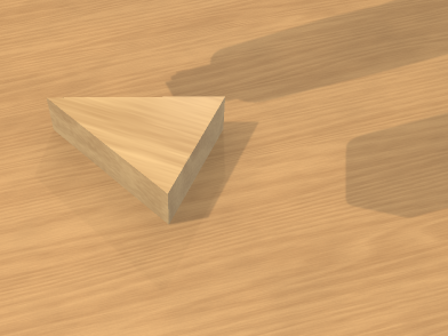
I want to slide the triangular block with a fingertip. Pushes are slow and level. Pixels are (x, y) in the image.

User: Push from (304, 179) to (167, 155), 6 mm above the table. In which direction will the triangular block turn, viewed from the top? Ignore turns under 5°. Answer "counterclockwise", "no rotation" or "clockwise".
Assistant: no rotation
